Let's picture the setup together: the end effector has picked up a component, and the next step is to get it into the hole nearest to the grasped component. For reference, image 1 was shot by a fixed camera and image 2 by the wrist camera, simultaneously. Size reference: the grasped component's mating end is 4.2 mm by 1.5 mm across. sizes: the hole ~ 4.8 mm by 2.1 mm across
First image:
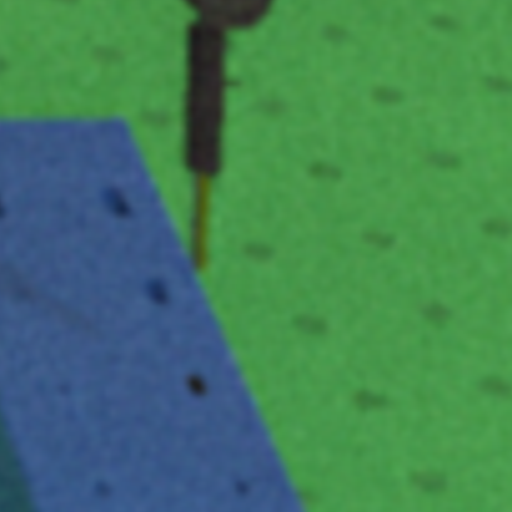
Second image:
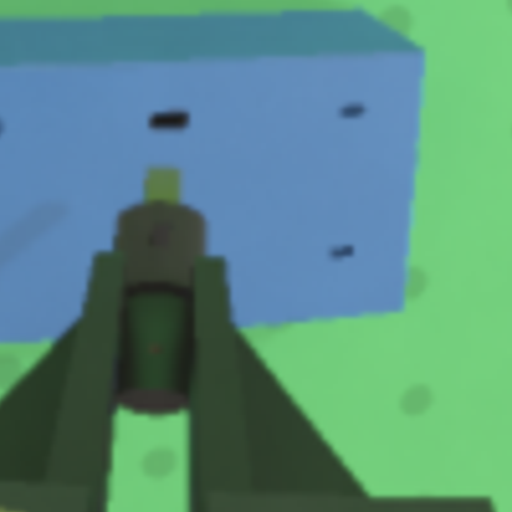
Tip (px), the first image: (198, 267)
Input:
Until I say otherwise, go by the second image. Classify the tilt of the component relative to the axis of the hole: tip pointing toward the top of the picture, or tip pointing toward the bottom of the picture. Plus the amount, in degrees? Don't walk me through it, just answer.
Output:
1° up
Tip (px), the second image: (163, 173)
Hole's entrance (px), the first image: (197, 385)
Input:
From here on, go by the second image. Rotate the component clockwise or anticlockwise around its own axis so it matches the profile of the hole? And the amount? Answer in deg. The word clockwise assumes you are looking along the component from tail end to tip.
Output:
Hard to tell from this view: somewhere between 27° clockwise and 10° anticlockwise. I'd look again from closer, or from another side.
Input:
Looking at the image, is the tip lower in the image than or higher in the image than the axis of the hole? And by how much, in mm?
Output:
1 mm lower
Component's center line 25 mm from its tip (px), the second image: (159, 266)
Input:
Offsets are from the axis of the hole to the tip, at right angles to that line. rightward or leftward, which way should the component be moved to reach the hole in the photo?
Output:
rightward
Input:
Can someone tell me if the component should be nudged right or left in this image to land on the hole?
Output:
It should be nudged right.
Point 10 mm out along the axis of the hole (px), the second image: (191, 147)
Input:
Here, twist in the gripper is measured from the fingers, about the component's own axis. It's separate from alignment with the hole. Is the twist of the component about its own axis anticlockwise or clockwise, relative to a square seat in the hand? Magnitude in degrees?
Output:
Unclear from this view: somewhere between 23° clockwise and 15° anticlockwise. I'd look again from closer, or from another side.
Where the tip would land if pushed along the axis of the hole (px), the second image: (130, 127)
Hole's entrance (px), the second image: (169, 120)
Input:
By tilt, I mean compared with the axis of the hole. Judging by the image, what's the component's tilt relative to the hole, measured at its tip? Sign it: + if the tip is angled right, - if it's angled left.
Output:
15°
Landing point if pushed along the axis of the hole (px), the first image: (183, 365)
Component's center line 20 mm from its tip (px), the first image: (203, 126)
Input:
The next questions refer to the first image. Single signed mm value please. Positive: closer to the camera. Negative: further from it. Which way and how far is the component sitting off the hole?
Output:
-4
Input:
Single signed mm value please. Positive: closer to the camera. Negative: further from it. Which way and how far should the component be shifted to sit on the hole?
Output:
4
